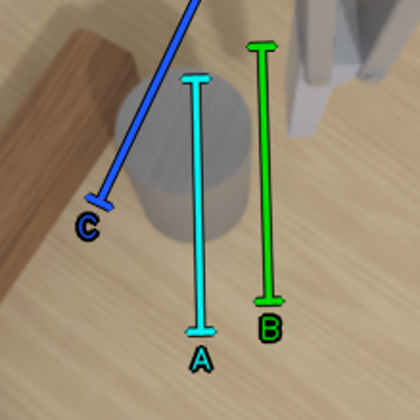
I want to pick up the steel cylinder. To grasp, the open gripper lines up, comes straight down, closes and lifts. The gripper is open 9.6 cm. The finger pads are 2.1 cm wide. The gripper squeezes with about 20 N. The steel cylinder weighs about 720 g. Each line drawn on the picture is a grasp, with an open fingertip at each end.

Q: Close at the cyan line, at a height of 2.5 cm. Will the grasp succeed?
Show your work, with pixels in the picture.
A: Open fingertips: (195, 78) and (200, 331)
Way in: clear.
The fingers overlap it by 3.6 cm from their tips.
Width at the pads: 4.3 cm
Once gripped, the pads press on it head-on.
Weight: about 720 g
Center of mass: (190, 163), 0.3 cm horizontally from the middle of where it's gripped
The pads can hold that.
Answer: Yes
